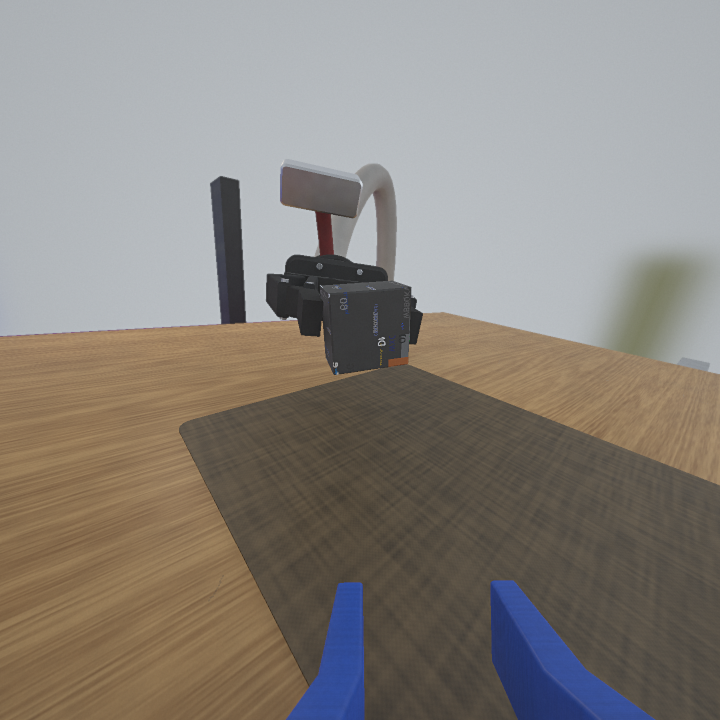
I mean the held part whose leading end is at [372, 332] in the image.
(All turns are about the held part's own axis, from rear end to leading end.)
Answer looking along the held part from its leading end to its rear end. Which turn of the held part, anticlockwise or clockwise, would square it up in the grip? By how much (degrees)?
clockwise, 10.3 degrees

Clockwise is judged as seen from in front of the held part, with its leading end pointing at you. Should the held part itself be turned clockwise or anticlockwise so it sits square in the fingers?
clockwise
